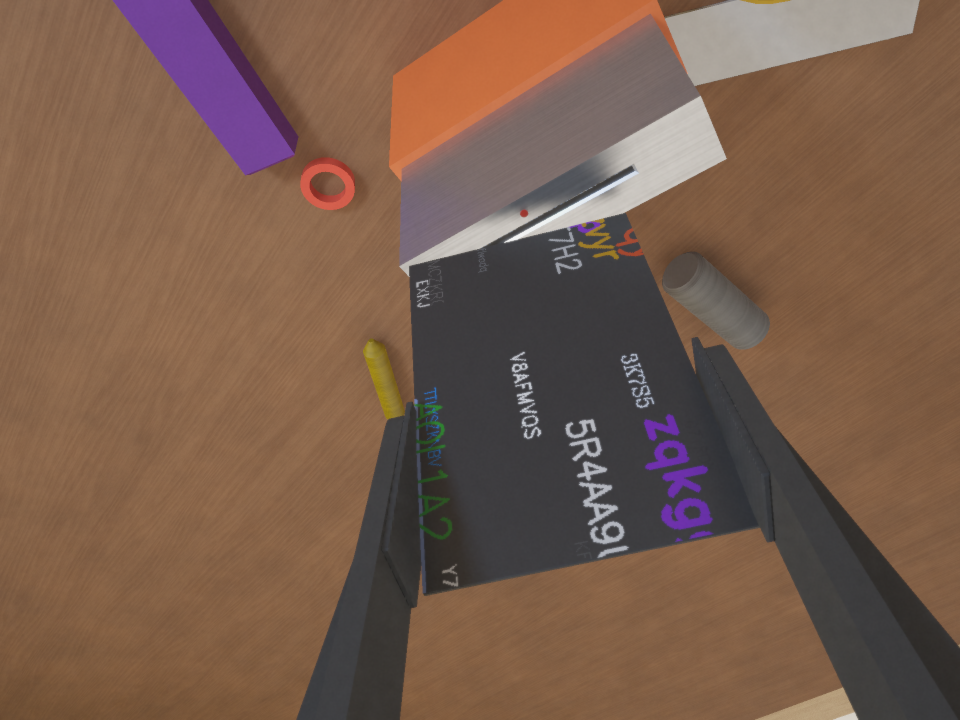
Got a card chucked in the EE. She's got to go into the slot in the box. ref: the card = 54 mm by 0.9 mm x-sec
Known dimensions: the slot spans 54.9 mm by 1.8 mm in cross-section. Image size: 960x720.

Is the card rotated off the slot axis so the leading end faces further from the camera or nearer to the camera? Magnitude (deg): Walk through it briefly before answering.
Leading end at [516, 240]
50 mm back along its center line: [550, 392]
If it were straight, that would be at [541, 396]
The difference has a component of 2.4 px nearer to the camera
At about 3.32 px/mm, that's 2.4 / 3.32 = 0.7 mm
Its rear end leans asin(0.7 / 50) = 1° that way, so its leading end points further from the camera
Final answer: 1 degree further
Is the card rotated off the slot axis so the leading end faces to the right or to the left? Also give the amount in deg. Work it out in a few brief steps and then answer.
Leading end at [516, 240]
50 mm back along its center line: [550, 392]
If it were straight, that would be at [541, 396]
The difference has a component of 9.3 px to the right
At about 5.18 px/mm, that's 9.3 / 5.18 = 1.8 mm
Its rear end leans asin(1.8 / 50) = 2° that way, so its leading end points to the left
Final answer: 2 degrees left
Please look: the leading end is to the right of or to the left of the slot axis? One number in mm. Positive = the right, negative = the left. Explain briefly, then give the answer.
Leading end at [516, 240], slot at [532, 225]
Gap along the axis ≈ 5.5 mm
Pushed straight in, it lands at [513, 227]
Its miss has a component of 18.9 px to the left
Scale that way ≈ 4.04 px/mm
Offset = 18.9 / 4.04 = 4.7 mm
Final answer: -4.7
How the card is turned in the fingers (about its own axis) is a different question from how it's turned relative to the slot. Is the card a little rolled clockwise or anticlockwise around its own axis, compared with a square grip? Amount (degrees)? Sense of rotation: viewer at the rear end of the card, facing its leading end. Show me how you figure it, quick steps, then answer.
Across its leading end, its midline runs from [414, 265] to [619, 215]
Square in the fingers, that would run from [415, 268] to [619, 211]
So it's rolled about 2° clockwise
Final answer: 2 degrees clockwise
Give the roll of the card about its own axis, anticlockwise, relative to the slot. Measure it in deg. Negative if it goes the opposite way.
-20
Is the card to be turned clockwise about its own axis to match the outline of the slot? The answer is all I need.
no
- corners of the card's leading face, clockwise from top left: [414, 264], [619, 213], [620, 216], [415, 266]
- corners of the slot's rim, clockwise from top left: [441, 271], [630, 168], [633, 173], [445, 276]
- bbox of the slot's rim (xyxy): [441, 168, 633, 276]
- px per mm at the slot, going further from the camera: 3.3
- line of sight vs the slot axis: 36 degrees
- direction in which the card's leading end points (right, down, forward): [-0.10, -0.71, 0.70]
